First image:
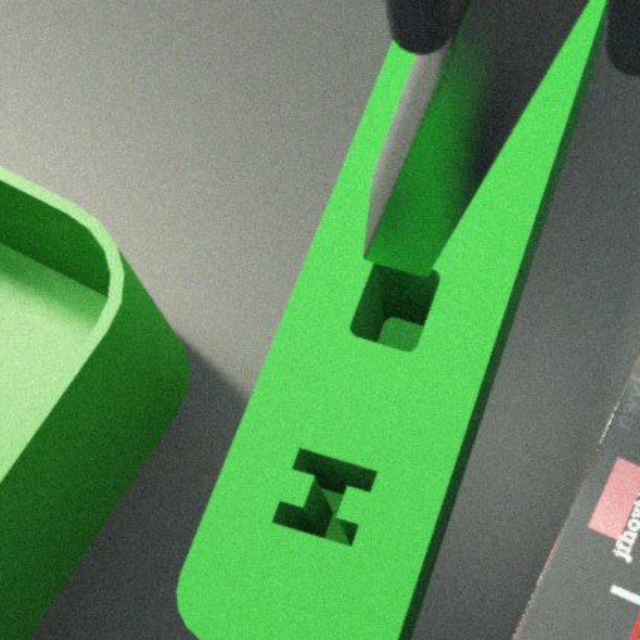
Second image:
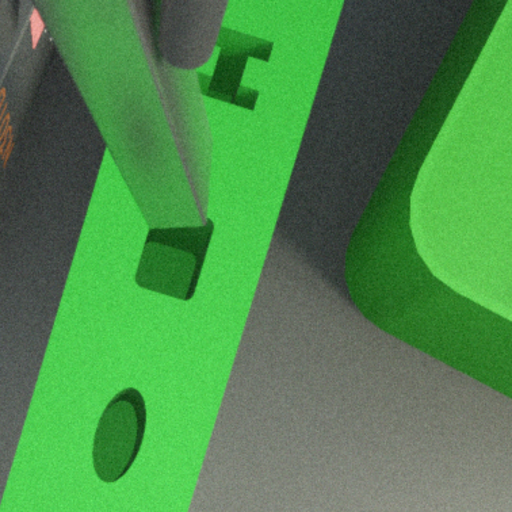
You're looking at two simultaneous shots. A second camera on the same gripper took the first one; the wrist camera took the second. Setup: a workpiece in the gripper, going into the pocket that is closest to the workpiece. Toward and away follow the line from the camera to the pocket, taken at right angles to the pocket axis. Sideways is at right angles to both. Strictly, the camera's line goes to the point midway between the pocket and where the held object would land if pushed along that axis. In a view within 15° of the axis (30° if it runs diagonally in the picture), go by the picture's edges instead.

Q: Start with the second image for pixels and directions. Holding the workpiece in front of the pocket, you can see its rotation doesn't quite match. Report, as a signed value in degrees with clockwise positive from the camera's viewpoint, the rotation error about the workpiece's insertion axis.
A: -12.6 degrees
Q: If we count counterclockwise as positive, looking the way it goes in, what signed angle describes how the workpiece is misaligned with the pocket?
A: 12.6°
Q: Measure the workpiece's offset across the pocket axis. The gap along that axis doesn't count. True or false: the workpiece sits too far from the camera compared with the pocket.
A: True
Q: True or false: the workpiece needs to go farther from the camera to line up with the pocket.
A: False
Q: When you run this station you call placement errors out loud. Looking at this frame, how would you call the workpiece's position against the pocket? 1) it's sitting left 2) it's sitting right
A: 1
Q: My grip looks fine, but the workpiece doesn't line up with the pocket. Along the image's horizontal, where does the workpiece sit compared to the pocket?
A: To the left of it.
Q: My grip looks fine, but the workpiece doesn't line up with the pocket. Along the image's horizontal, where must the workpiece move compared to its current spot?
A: To the right of it.
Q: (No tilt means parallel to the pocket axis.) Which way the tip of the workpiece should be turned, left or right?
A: It should be turned to the left.
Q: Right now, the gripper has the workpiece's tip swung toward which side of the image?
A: Right
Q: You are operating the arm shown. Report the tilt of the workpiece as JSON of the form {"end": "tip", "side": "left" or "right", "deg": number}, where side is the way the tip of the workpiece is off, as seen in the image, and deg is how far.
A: {"end": "tip", "side": "right", "deg": 18.1}
